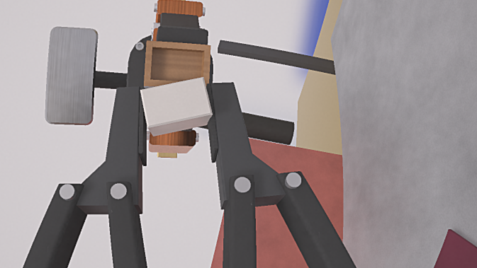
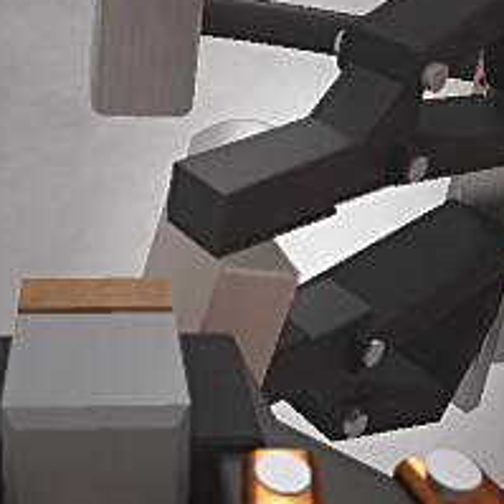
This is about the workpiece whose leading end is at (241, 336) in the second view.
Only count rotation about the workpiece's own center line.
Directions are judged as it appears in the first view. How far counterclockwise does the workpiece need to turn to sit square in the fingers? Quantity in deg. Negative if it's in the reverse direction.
-9
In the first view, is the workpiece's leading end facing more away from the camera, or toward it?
Away
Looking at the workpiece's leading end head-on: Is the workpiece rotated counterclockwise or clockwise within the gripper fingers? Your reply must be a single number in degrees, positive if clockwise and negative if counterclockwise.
9
